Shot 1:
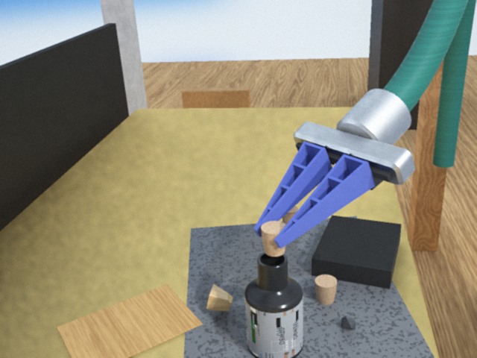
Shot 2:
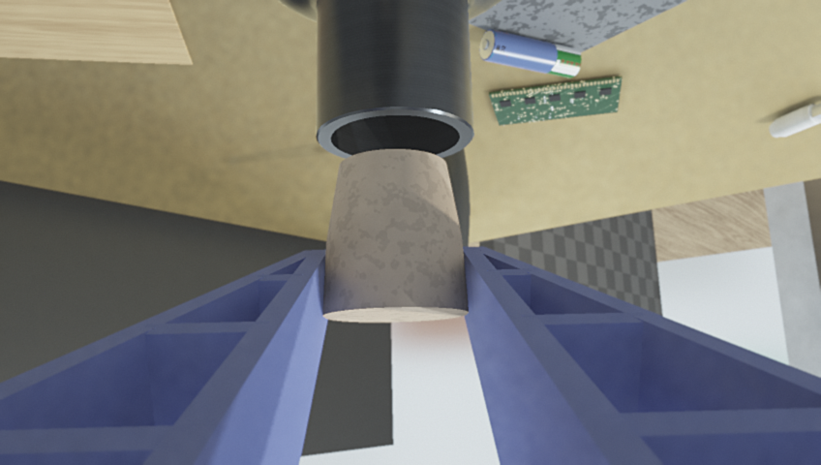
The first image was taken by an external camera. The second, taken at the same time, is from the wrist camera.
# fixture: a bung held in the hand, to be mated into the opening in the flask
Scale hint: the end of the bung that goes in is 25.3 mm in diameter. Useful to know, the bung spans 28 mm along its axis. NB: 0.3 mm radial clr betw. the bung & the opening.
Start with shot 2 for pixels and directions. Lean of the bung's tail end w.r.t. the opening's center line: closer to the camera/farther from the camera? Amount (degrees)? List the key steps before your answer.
If it were straight, the bung would be seen about 72° from end-on
It's seen about 72° from end-on
Its tail end leans 72 - 72 = 0°
So: 0 degrees

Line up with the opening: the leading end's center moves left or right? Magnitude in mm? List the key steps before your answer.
Leading end at (392, 167), opening at (395, 139)
Gap along the axis ≈ 7.2 mm
Pushed straight in, it lands at (392, 132)
Its miss has a component of 3.2 px left
Scale that way ≈ 5.05 px/mm
Offset = 3.2 / 5.05 = 0.6 mm
So: 0.6 mm right

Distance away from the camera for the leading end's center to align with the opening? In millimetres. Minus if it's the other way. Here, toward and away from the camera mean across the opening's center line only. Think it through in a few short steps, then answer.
Shot 2: leading end at (392, 167), opening at (395, 139)
Shot 1: leading end at (274, 251), opening at (272, 258)
Let g be the gap along the axis, d the offset away from shot 2's camera, and s the offset to the right in shot 2
s ≈ -0.6 mm
In shot 2 it looks 5.2 mm out along the axis: 0.94 g + 0.35 d = 5.2
In shot 1 it looks 2.8 mm across the axis (right is positive): -0.75 d + 0.67 s = 2.8
Solving: g = 7.1 mm, d = -4.3 mm
So: 4.3

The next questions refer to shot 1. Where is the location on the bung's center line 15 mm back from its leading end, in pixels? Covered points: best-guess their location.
(274, 238)

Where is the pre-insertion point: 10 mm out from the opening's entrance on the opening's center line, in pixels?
(272, 250)

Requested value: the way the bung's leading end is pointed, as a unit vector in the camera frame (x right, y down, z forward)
[0.05, 0.91, 0.41]

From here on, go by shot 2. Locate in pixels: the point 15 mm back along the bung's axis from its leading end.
(394, 243)

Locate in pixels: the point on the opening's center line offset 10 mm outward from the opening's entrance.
(396, 187)

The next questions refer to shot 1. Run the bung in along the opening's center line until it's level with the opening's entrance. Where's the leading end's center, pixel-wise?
(275, 257)
